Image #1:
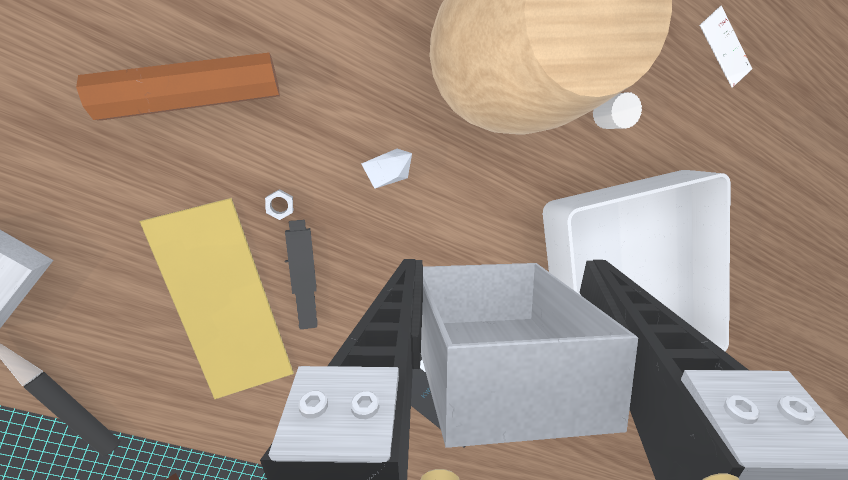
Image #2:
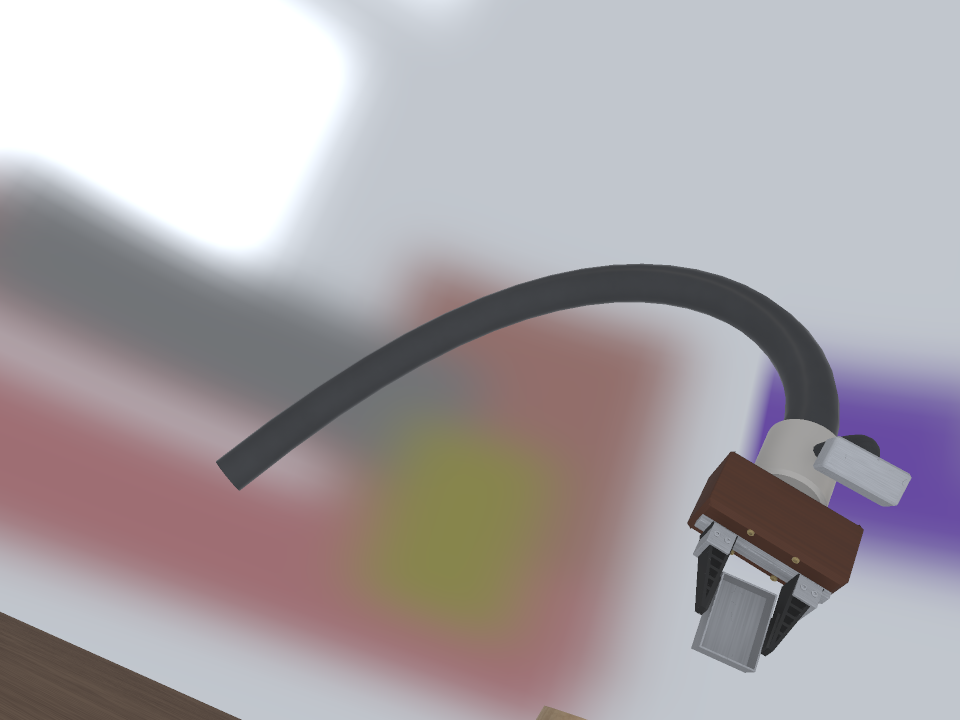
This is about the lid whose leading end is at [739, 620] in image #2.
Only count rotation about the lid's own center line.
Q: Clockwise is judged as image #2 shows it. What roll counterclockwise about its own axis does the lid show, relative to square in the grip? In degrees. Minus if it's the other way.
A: +9
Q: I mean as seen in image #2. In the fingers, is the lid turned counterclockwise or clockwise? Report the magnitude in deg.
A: 9° counterclockwise
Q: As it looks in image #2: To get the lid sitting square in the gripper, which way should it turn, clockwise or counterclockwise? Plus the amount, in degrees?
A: 9° clockwise
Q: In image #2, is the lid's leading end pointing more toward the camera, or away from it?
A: toward
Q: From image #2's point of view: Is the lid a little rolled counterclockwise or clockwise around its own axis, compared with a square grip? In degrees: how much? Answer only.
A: 9° counterclockwise
